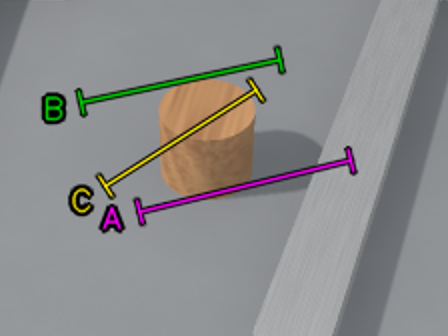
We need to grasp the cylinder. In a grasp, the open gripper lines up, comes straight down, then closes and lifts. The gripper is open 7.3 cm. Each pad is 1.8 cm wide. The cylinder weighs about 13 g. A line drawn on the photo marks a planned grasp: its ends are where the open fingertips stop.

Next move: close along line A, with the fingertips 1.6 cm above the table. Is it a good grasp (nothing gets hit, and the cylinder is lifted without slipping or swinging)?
No
